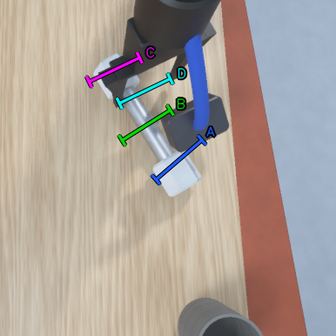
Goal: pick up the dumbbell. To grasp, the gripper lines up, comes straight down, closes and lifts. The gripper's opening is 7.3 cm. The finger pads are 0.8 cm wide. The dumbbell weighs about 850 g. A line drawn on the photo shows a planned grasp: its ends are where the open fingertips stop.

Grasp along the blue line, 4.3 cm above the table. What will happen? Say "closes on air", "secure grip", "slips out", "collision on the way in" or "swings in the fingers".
closes on air
